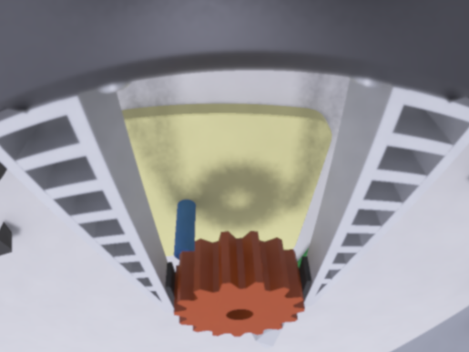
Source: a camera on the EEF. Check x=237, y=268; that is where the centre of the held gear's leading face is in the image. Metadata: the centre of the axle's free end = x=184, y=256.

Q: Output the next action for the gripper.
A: Move the held gear 24 mm left and 7 mm away from the camera. Then guide it straight on.
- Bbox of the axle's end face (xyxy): [175, 251, 192, 261]
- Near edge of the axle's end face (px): x=183, y=251
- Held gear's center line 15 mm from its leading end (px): x=238, y=299
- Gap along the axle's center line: 11 mm
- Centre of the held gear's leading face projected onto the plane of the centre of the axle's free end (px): x=235, y=247
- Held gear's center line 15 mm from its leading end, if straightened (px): x=239, y=299
